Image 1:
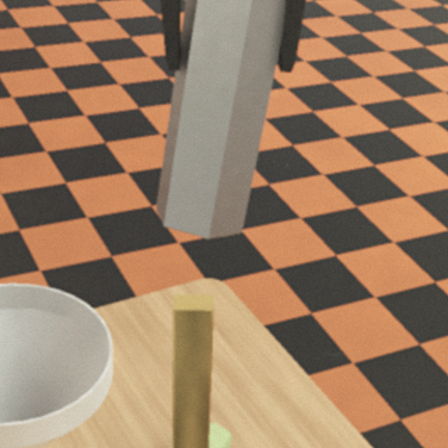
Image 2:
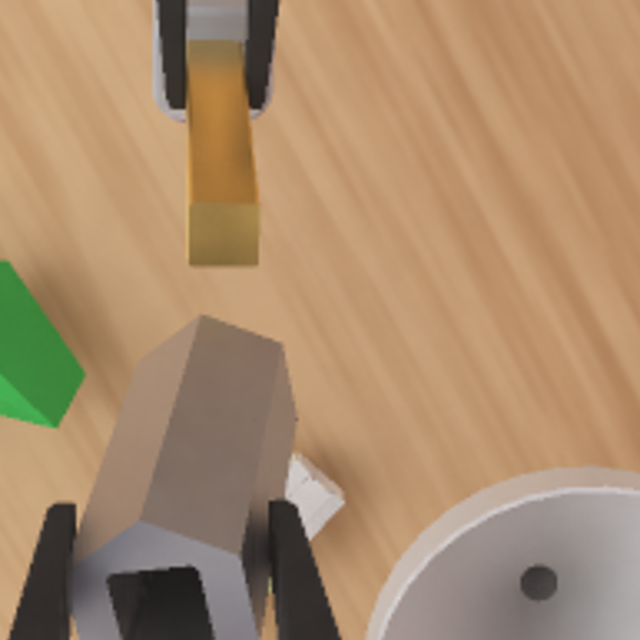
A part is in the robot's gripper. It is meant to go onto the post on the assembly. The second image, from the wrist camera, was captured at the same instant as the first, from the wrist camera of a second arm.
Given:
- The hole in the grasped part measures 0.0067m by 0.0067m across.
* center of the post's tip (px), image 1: (193, 302)
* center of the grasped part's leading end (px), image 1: (198, 222)
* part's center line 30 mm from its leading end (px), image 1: (232, 22)
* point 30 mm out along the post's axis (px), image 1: (197, 101)
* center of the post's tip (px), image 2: (224, 235)
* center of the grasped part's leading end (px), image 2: (218, 388)
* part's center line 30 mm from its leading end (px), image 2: (169, 575)
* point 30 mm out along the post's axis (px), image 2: (234, 406)
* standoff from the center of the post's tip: 9.8 mm
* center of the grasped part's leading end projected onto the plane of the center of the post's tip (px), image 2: (215, 335)
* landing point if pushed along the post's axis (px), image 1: (196, 278)
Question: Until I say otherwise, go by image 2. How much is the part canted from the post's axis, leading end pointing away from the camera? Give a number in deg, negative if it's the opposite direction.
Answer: 3
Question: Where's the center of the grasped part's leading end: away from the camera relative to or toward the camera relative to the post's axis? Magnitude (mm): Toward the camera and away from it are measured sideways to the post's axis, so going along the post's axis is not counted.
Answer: away, 10.1 mm
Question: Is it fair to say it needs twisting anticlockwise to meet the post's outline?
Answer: No
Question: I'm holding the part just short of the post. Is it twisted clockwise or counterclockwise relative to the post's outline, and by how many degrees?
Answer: Counterclockwise, 12 degrees.
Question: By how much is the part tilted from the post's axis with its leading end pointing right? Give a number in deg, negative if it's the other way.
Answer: 8
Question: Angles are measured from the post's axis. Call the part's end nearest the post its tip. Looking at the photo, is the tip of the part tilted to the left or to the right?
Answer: To the right.
